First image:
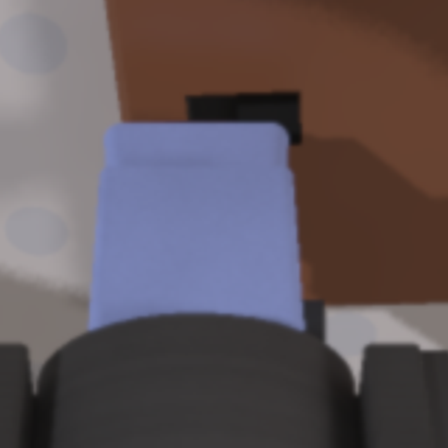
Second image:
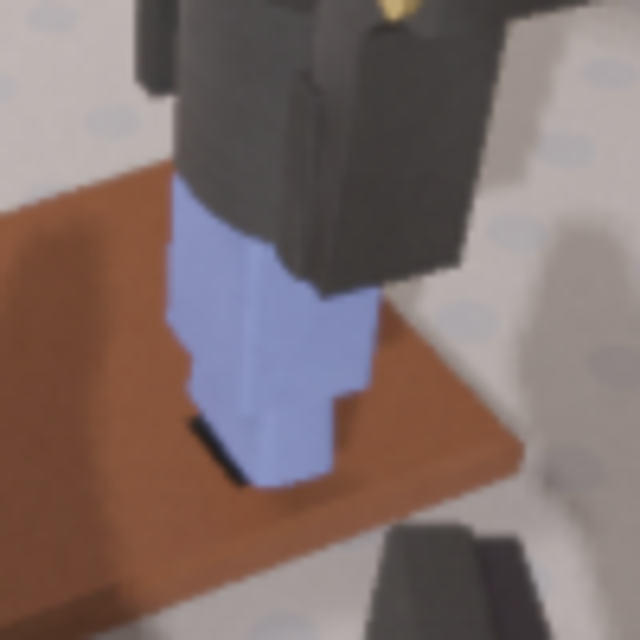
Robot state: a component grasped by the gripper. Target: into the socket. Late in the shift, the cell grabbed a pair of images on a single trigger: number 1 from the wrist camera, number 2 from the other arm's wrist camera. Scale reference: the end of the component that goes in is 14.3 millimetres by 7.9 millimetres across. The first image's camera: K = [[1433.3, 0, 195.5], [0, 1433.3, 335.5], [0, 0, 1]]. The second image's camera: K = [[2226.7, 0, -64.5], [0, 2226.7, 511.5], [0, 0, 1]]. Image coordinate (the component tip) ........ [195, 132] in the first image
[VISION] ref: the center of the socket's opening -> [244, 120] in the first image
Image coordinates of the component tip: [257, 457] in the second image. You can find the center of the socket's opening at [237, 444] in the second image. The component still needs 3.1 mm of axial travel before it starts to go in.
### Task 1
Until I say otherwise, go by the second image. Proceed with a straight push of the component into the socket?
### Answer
No. Swing the component's rear end 4 deg toward the camera, pivoting on its leading end. Roll it 5 deg counterclockwise, as seen from its rear end. Move the component 2.7 mm left and 5.5 mm away from the camera. Then guide it straight in.
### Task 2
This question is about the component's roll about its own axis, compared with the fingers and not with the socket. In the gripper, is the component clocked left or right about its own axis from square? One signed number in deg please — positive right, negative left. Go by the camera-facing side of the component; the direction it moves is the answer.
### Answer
0
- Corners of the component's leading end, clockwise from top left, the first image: [170, 120], [221, 120], [221, 143], [170, 143]
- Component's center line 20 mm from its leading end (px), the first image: [195, 236]
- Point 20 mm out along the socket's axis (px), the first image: [240, 216]
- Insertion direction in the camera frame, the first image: [0.05, -0.69, 0.72]
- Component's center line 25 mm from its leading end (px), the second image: [270, 304]
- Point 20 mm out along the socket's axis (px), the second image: [243, 331]
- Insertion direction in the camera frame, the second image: [0.06, 0.69, 0.72]
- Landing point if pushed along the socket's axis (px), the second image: [256, 474]
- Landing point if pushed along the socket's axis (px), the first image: [197, 118]
